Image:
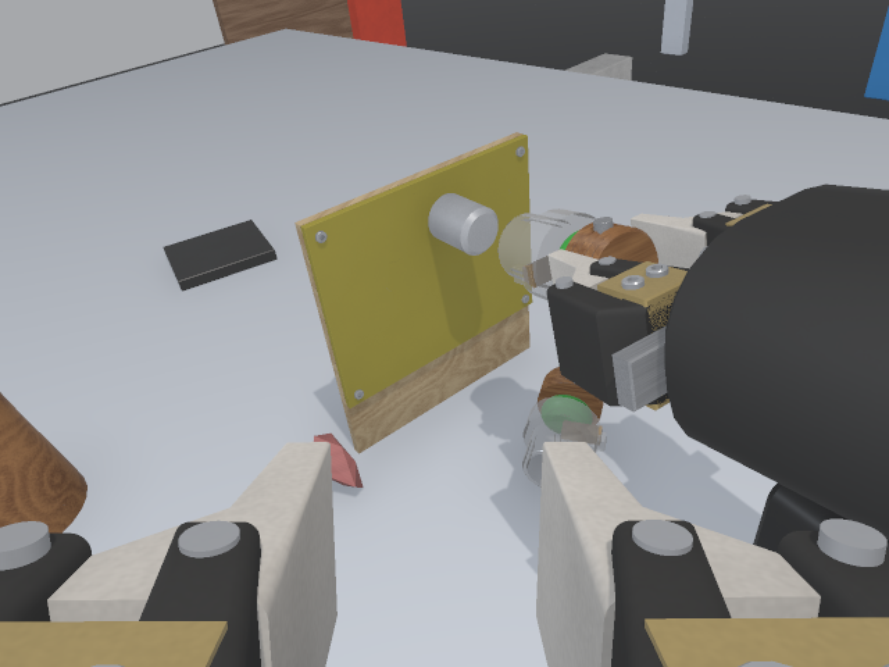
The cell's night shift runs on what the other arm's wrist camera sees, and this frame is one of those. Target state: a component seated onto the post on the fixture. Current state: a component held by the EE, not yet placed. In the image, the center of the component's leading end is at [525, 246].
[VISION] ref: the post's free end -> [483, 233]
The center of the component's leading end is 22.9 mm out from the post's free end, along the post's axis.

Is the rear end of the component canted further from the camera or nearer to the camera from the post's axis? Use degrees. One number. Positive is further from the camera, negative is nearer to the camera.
-13.8
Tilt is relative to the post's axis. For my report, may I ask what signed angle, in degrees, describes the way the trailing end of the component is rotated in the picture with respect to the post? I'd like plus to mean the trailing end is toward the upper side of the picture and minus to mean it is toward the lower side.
+5.0°
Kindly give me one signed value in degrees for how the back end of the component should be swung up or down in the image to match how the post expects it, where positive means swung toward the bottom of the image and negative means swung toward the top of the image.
+5.0°
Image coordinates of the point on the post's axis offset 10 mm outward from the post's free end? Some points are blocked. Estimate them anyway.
[499, 241]
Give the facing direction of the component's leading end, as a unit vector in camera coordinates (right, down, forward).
[-0.48, -0.28, 0.83]
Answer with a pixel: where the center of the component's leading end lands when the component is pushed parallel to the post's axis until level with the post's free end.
[485, 227]
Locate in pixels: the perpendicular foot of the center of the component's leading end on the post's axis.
[522, 251]
